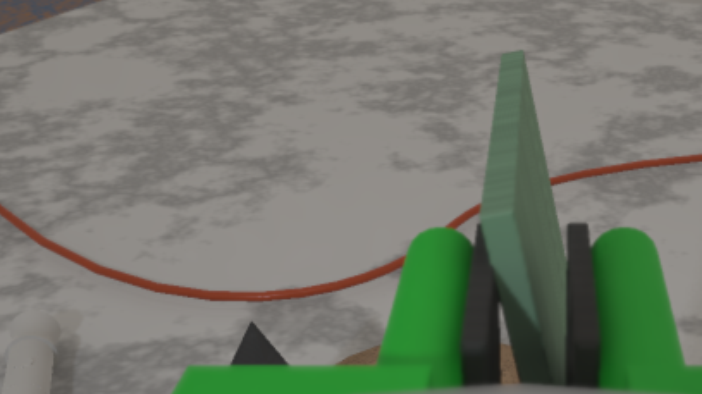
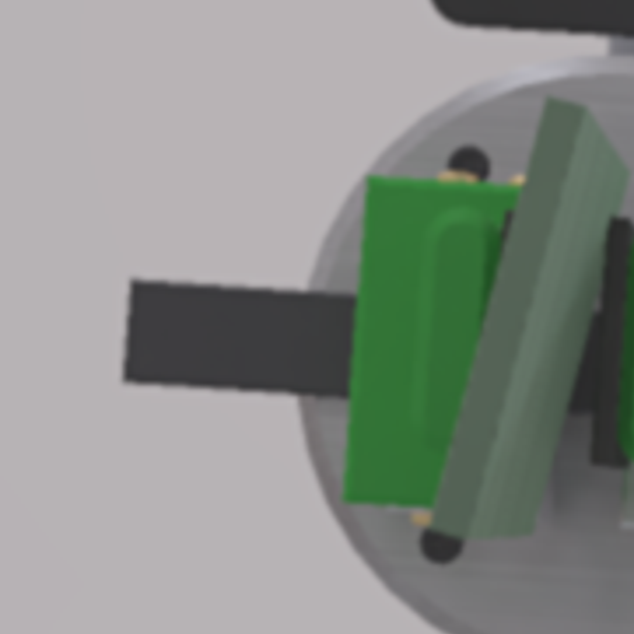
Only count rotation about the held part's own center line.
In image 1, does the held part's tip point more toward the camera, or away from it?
away
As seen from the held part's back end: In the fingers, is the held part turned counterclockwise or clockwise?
counterclockwise
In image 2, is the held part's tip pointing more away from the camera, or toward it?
toward
